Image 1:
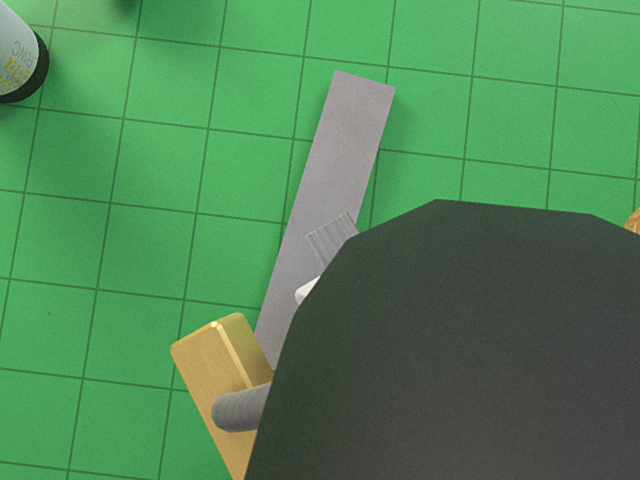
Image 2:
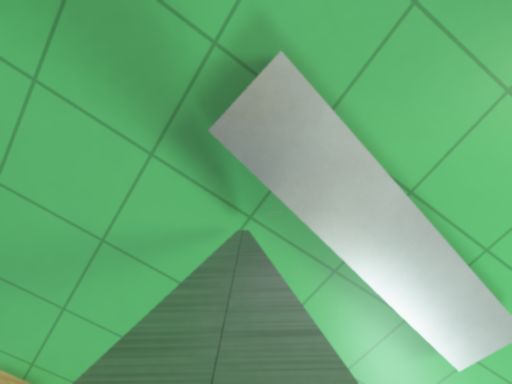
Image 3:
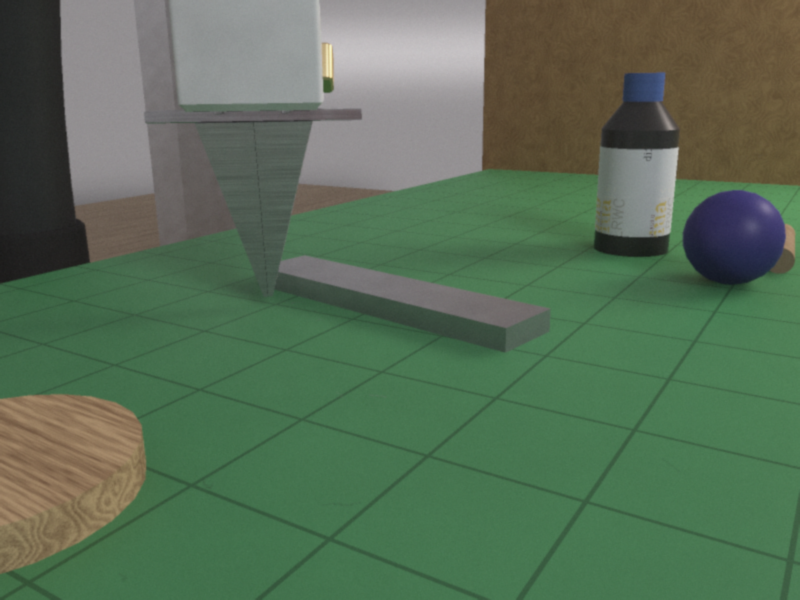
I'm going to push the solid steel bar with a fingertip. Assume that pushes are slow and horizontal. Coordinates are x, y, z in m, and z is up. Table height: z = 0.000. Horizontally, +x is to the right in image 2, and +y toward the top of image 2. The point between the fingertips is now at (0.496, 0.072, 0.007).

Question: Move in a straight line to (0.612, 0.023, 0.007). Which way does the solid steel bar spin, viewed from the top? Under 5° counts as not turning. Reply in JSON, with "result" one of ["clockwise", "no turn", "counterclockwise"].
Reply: {"result": "counterclockwise"}

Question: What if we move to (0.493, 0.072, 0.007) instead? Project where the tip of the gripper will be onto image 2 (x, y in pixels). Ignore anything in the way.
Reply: (237, 233)

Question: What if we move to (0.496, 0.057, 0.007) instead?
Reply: (243, 258)
